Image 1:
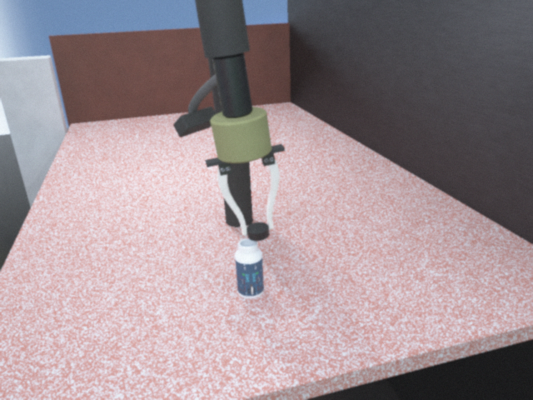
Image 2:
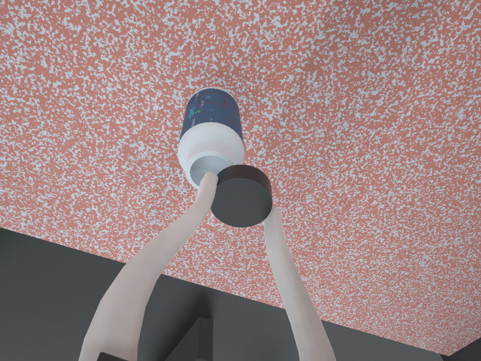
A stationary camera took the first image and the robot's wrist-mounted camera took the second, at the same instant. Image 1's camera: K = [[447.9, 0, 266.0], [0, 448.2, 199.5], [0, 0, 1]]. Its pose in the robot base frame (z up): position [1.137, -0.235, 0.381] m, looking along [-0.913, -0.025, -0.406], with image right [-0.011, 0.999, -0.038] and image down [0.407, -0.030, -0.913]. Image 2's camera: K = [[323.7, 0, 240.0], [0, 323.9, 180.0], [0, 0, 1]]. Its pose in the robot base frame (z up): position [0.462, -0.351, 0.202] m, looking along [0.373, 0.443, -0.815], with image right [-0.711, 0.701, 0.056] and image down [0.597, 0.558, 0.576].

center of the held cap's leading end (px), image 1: (258, 235)
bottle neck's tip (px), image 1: (247, 243)
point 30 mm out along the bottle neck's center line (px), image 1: (246, 225)
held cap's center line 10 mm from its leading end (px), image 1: (257, 229)
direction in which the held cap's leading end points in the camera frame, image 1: [0.12, 0.88, 0.46]
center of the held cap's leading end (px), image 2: (241, 189)
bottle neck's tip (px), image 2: (210, 173)
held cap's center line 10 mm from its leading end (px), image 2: (241, 200)
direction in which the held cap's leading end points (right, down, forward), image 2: [0.05, -0.56, 0.82]
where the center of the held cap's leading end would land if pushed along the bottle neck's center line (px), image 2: (240, 180)
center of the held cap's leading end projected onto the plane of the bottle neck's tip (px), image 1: (258, 240)
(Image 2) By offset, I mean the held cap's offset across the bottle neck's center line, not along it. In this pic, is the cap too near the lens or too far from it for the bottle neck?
Too far
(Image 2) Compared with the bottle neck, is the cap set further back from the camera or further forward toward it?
Further back
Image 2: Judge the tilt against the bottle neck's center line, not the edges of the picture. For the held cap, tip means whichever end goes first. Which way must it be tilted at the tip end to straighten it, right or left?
left
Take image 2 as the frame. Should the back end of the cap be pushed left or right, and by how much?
Right, 5.9°
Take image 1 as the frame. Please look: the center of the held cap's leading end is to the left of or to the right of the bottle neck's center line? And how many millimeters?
right, 17 mm
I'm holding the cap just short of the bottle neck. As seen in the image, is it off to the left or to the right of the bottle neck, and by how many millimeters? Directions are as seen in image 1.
To the right, 17 mm
